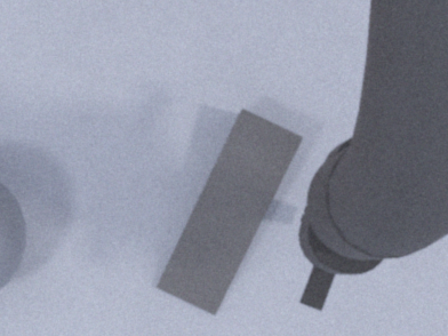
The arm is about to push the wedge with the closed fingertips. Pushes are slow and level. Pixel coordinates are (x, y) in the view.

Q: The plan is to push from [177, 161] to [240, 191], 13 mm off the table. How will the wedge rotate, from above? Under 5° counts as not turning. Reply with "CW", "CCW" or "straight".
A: straight
